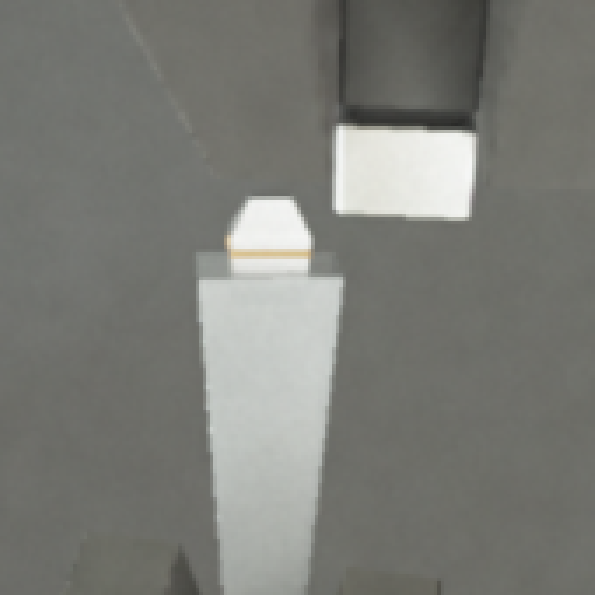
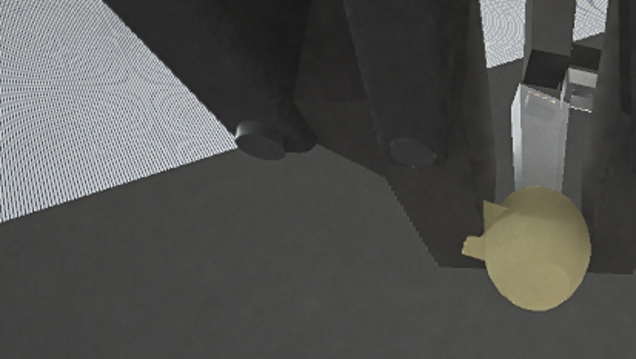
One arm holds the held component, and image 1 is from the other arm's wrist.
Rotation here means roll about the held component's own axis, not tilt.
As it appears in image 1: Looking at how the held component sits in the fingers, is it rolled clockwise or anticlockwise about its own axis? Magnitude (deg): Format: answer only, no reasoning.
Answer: 18.9 degrees anticlockwise

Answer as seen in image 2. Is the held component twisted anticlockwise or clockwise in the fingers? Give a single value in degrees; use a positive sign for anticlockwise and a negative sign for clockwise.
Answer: -18.9
